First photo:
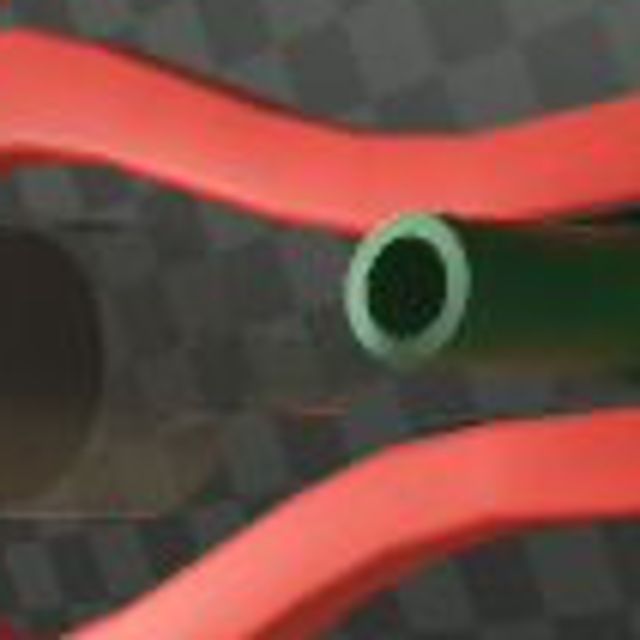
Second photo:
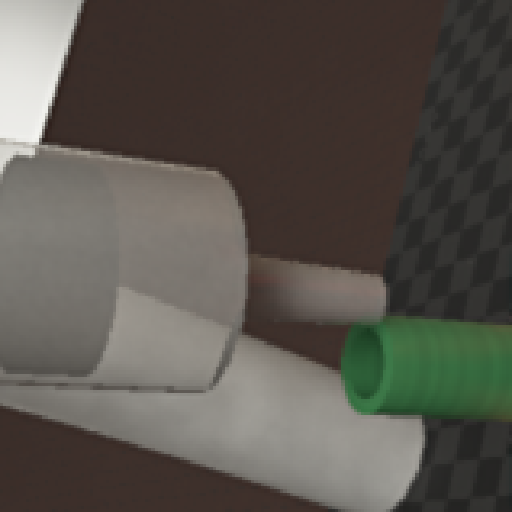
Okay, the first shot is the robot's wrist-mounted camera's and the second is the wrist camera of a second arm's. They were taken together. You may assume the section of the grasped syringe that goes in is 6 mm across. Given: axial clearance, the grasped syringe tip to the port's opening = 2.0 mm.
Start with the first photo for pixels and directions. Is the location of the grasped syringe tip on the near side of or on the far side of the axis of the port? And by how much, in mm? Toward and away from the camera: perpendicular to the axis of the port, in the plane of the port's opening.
Far side, 3.8 mm
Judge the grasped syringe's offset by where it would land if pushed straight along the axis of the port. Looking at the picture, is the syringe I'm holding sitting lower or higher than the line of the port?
lower
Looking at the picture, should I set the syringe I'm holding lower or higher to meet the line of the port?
higher
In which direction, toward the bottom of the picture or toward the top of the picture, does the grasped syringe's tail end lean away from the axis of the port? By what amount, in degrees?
0°
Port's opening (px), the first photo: (405, 287)
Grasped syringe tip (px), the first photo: (332, 379)
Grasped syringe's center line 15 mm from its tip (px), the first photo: (167, 372)
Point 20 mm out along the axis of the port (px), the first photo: (179, 273)
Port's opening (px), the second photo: (366, 364)
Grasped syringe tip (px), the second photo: (374, 300)
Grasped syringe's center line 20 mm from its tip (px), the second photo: (177, 280)
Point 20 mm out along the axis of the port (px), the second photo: (178, 352)
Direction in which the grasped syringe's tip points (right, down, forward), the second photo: [0.83, 0.00, 0.56]
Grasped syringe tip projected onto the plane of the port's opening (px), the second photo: (392, 301)
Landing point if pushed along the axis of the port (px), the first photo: (354, 380)
